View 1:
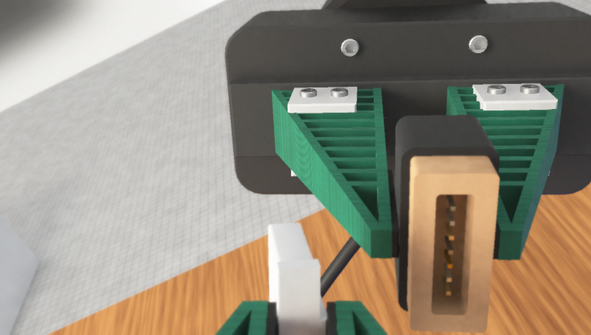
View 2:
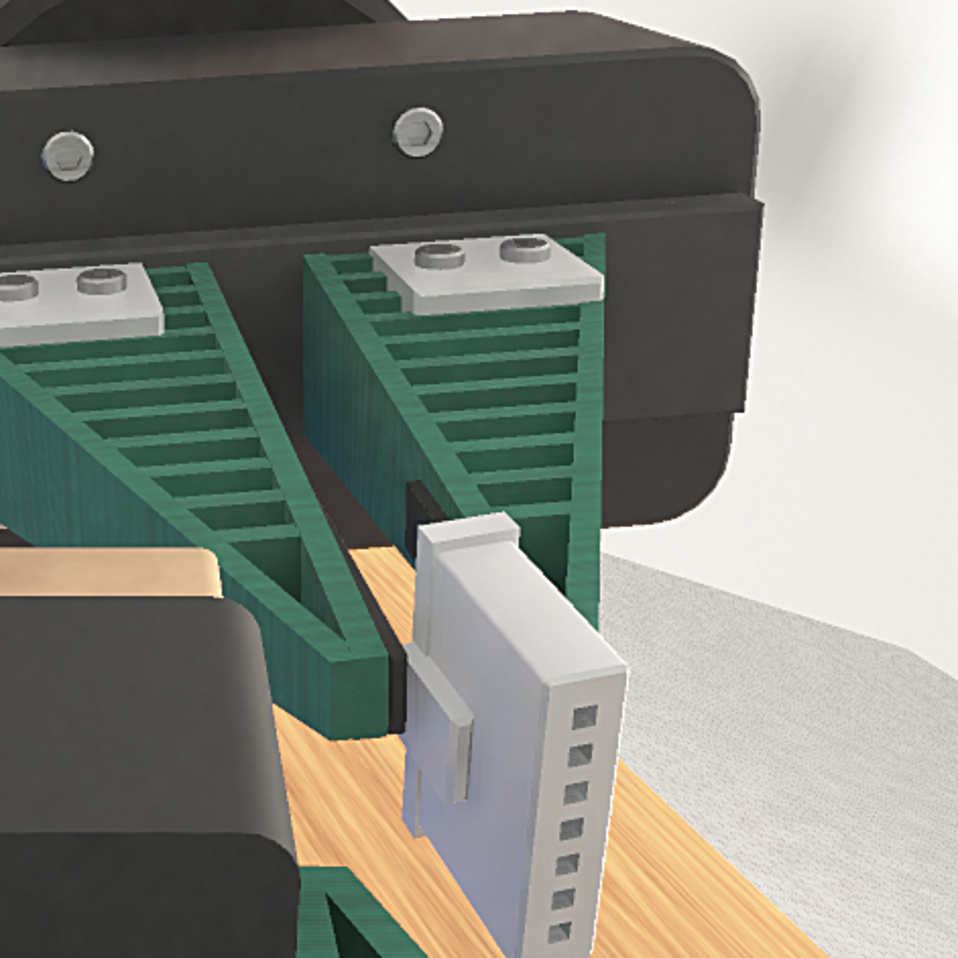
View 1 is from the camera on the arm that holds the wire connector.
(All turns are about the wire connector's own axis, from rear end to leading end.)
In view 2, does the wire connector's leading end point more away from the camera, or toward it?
Toward

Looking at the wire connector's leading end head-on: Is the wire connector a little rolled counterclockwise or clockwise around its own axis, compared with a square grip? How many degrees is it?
0 deg

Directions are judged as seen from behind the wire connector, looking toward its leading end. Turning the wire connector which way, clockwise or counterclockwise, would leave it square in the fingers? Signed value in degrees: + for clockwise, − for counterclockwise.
0

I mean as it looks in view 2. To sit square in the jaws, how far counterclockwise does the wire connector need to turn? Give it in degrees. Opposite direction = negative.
0
